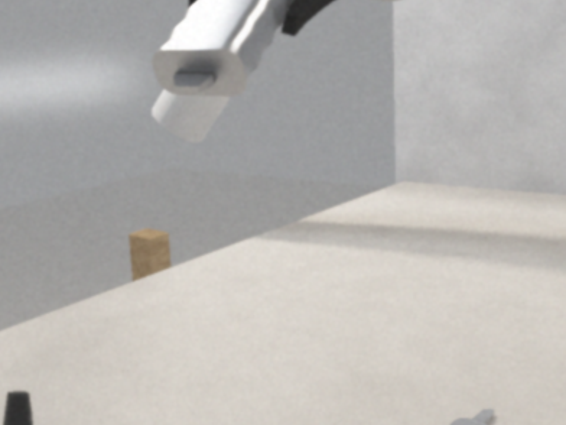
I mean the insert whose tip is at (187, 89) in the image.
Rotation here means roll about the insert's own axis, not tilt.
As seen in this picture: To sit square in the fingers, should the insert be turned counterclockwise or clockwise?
Clockwise
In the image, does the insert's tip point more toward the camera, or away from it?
Toward
